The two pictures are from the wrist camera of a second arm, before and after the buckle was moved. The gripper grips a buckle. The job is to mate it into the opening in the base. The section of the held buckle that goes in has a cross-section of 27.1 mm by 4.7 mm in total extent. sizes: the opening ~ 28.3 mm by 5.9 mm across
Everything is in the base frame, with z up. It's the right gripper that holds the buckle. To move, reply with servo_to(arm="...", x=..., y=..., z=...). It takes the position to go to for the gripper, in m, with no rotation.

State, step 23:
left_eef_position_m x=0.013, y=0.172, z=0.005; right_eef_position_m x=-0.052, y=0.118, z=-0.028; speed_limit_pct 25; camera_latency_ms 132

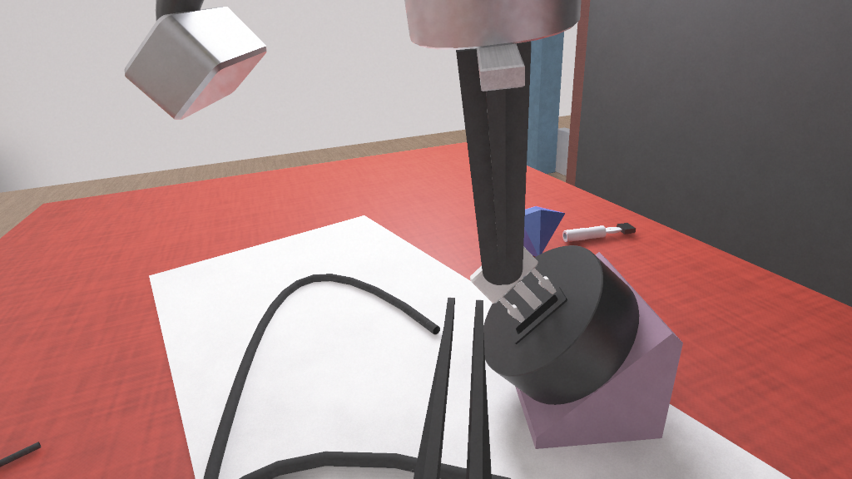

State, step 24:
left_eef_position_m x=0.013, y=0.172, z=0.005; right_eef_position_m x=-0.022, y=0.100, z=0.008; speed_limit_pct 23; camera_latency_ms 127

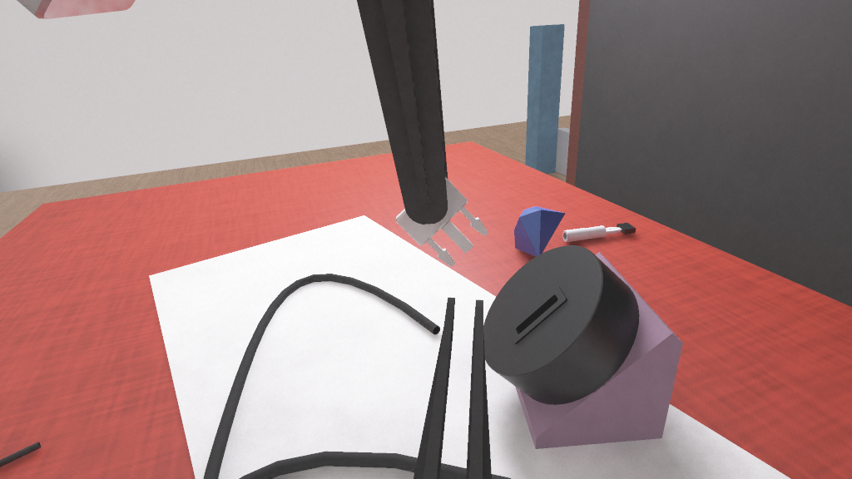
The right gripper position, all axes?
x=-0.022, y=0.100, z=0.008
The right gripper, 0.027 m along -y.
servo_to(arm="right", x=-0.022, y=0.073, z=0.008)
